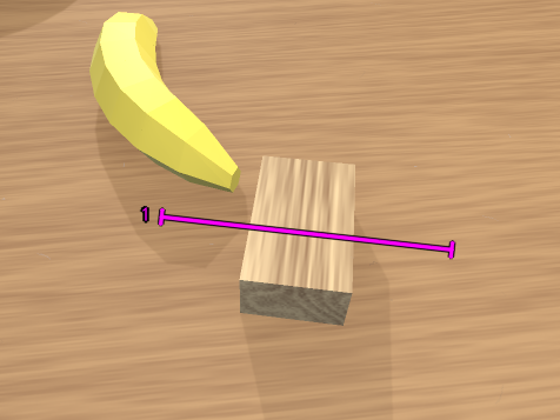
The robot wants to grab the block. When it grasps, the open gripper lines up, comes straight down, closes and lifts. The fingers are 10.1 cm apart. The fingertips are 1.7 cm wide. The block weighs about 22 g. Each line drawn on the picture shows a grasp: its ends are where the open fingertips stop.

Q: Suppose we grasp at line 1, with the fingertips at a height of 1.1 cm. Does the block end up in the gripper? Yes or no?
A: Yes
